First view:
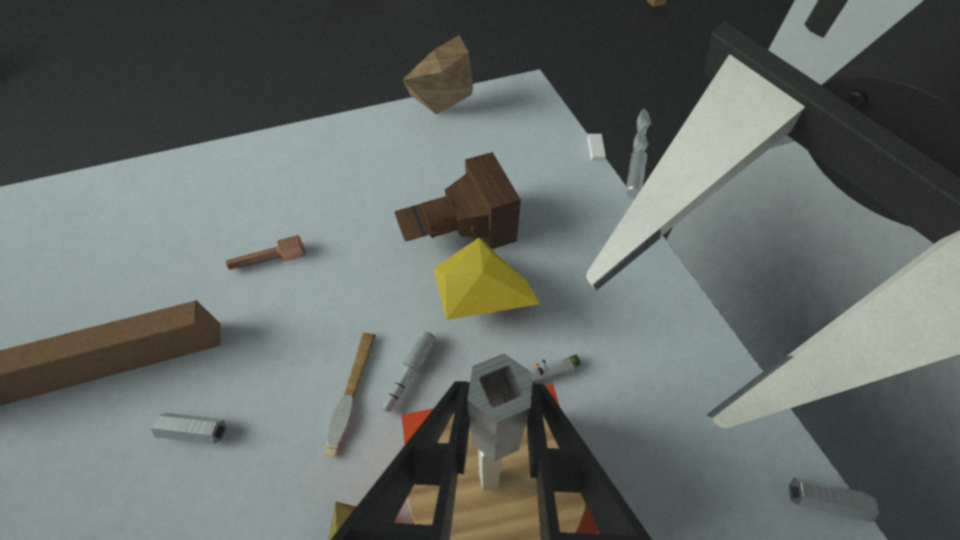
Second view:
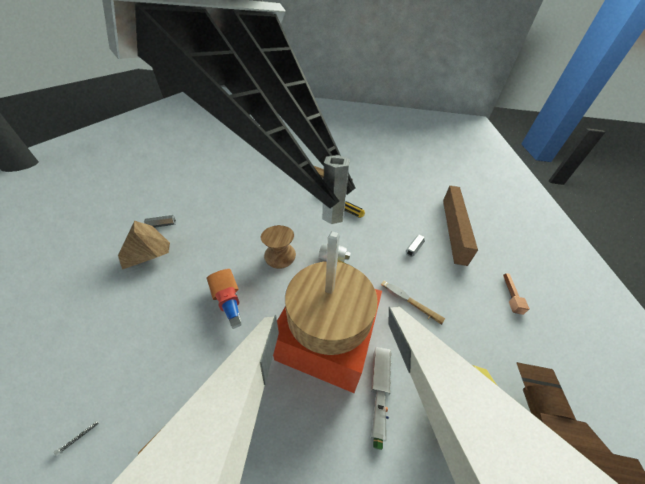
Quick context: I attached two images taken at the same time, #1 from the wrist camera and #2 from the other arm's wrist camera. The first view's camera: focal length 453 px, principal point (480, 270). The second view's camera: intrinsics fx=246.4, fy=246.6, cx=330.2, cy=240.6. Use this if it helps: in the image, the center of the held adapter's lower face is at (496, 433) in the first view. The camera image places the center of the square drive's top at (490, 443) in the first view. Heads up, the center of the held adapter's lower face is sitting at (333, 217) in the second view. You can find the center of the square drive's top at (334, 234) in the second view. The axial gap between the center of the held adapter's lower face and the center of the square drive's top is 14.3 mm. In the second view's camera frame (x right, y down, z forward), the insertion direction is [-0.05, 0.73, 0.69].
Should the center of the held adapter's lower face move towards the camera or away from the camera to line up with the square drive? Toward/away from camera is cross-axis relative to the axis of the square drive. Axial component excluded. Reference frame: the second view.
Away
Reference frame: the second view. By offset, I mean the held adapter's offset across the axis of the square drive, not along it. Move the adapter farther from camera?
Yes
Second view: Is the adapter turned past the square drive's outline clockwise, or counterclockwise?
counterclockwise
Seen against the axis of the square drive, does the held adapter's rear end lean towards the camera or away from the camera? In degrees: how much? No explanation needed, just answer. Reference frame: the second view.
0°
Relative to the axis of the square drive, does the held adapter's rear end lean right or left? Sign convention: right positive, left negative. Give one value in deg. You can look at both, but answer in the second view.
0
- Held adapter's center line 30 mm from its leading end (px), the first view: (499, 395)
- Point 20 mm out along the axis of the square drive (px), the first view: (491, 424)
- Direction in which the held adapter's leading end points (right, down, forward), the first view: [0.01, 0.56, 0.83]
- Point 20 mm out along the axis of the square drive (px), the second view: (336, 208)
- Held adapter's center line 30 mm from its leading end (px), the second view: (336, 171)
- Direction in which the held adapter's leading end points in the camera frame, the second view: [-0.05, 0.73, 0.69]
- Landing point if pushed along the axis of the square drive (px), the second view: (331, 235)
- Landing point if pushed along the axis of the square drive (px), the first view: (495, 446)
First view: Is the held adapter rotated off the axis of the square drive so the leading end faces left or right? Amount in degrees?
0°
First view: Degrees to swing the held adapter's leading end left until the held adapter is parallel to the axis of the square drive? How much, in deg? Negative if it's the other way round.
0
